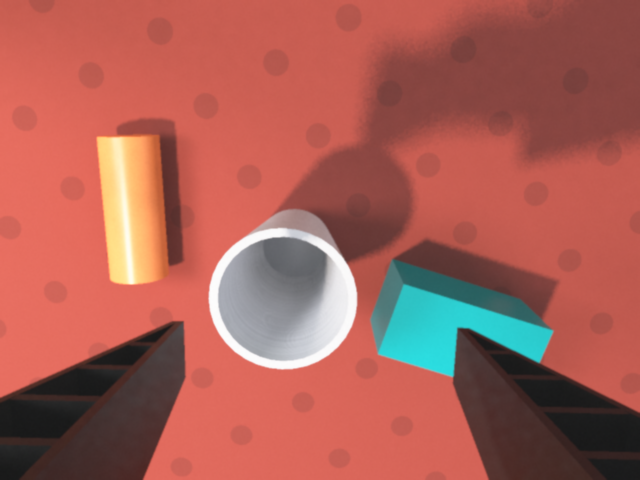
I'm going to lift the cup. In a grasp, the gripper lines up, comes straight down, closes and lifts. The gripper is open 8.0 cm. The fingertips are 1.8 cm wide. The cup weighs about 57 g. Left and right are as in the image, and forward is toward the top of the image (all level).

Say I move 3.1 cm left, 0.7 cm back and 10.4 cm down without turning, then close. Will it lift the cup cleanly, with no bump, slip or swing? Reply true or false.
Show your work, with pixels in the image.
Open fingertips: [172, 273] and [339, 277]
Their height above the table: 7.6 cm
Way in: a finger hits the cup at [349, 302].
Answer: false

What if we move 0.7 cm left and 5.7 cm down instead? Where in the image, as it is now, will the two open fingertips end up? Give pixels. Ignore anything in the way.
[202, 289] and [404, 294]

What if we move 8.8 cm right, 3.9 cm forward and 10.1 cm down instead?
[426, 178] and [602, 182]

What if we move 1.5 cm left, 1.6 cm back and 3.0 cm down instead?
[165, 355] and [391, 361]

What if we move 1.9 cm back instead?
[188, 406] and [451, 412]

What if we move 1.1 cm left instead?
[147, 349] and [417, 355]

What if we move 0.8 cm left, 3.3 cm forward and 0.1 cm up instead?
[149, 240] and [433, 247]

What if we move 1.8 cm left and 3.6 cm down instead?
[159, 307] and [382, 313]
